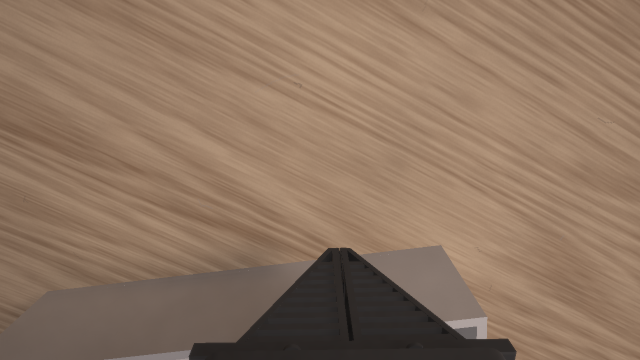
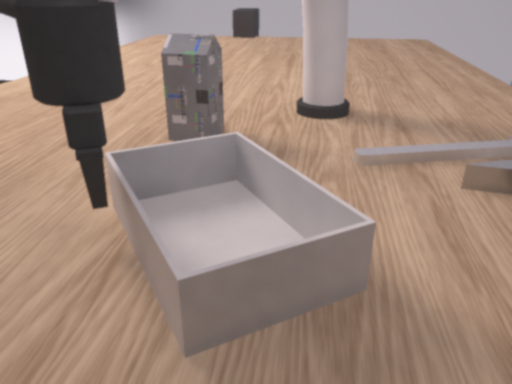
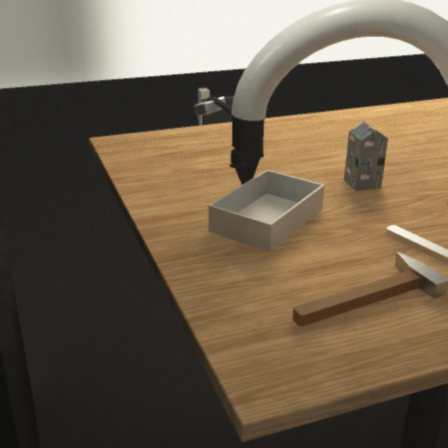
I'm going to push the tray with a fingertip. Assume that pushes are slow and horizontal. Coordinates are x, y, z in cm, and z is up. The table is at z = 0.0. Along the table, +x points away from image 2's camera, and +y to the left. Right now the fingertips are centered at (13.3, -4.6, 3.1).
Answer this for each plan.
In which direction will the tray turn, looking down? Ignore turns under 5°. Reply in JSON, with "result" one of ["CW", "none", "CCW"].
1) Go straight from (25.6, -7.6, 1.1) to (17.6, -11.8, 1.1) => {"result": "none"}
